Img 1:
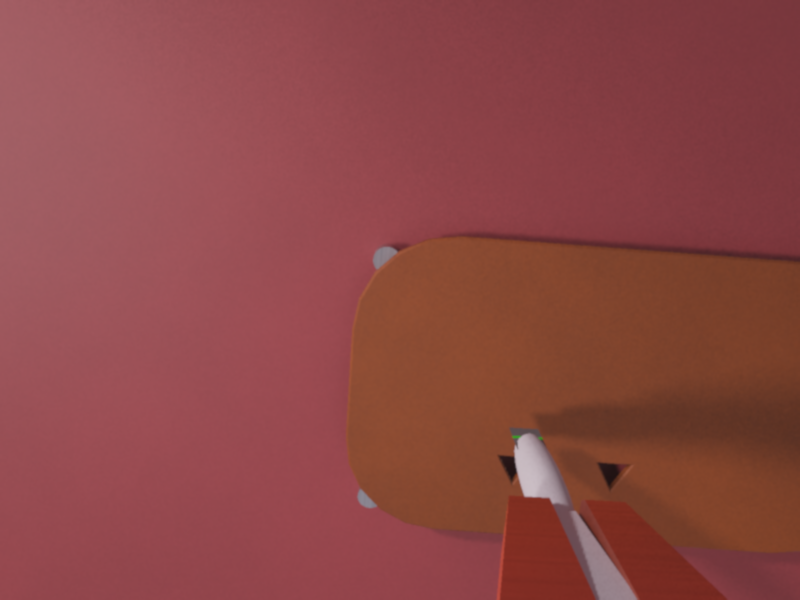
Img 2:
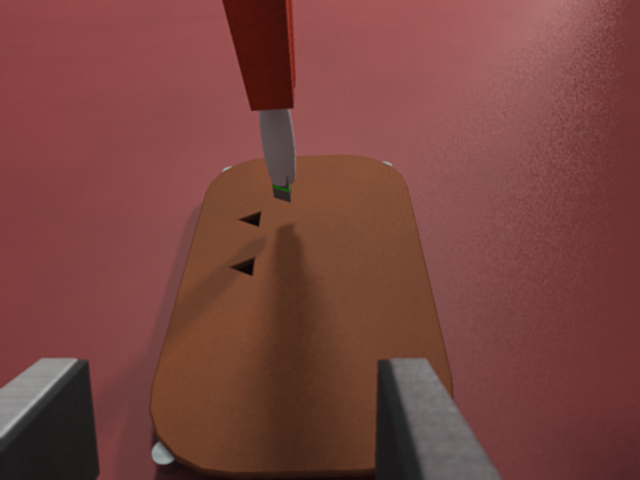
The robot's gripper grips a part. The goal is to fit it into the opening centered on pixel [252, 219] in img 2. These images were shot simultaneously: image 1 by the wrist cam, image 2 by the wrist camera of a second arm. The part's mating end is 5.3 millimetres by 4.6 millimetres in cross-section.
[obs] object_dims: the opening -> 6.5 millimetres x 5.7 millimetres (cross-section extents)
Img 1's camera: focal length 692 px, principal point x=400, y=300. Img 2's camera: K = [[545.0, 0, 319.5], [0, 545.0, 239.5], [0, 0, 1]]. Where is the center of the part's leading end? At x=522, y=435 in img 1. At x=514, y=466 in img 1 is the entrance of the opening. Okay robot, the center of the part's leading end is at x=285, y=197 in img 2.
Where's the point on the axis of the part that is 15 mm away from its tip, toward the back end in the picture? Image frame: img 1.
x=539, y=478
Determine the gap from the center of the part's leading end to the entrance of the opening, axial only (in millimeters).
6.3 mm
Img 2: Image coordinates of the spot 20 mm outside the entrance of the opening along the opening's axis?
x=243, y=154
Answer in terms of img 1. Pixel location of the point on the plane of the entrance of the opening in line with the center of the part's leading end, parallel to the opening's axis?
x=516, y=421
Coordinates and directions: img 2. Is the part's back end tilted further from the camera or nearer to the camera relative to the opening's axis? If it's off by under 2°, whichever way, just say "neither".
neither
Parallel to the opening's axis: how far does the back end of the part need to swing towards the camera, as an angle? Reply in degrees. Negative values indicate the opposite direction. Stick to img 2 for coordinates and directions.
-1.5
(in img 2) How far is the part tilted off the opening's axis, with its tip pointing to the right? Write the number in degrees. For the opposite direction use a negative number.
+2.0
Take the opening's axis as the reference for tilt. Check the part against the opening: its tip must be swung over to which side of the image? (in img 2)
Left
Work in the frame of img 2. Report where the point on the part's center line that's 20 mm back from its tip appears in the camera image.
x=276, y=130
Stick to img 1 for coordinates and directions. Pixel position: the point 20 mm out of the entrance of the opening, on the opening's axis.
x=532, y=523
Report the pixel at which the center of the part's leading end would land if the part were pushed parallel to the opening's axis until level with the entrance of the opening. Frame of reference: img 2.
x=287, y=216
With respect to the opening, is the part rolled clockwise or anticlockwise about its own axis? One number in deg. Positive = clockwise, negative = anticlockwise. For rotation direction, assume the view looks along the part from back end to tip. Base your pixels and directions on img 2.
0.0
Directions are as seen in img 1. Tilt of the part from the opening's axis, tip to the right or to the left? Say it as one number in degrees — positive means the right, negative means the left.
-0.9
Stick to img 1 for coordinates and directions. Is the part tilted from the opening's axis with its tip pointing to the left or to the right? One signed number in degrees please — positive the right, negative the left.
-0.9
